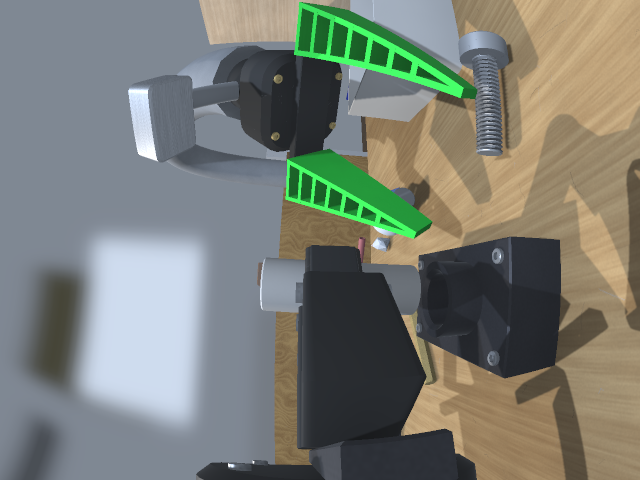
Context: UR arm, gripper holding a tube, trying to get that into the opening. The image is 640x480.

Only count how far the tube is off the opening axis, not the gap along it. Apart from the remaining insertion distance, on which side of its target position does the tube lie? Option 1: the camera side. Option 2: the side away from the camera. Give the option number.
2
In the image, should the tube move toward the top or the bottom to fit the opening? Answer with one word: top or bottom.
bottom
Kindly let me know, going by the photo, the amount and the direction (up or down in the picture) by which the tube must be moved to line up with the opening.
Down, 3.6 mm
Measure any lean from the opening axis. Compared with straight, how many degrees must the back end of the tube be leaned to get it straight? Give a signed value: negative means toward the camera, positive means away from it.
+2°
